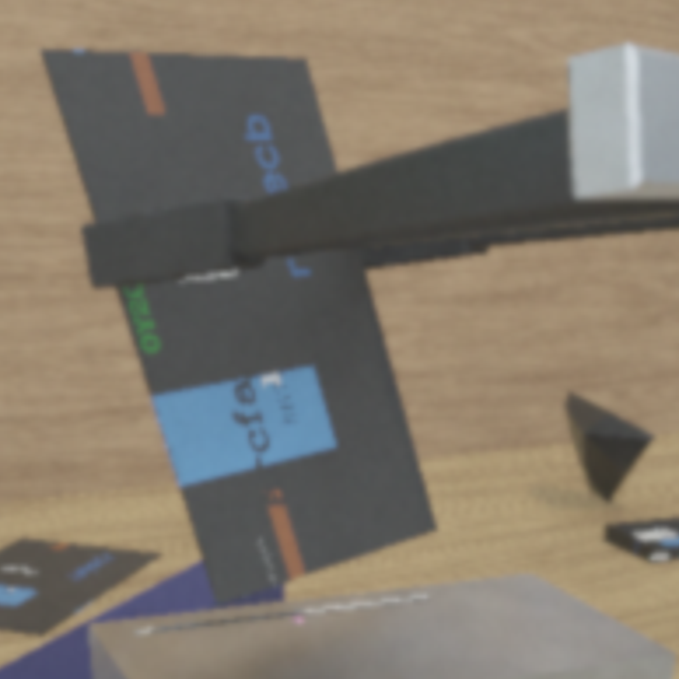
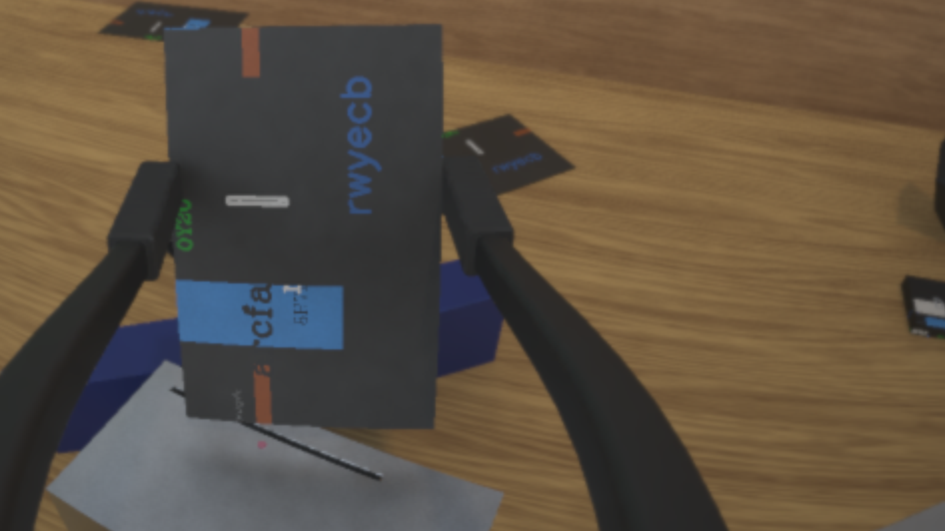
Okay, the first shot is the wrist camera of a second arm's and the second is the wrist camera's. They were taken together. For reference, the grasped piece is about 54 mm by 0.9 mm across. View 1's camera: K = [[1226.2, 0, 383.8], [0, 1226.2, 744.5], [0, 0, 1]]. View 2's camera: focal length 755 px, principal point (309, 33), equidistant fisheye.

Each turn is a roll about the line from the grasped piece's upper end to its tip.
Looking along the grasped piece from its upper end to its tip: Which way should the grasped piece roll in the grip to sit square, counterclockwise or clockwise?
Counterclockwise
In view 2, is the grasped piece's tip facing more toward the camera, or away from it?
Away
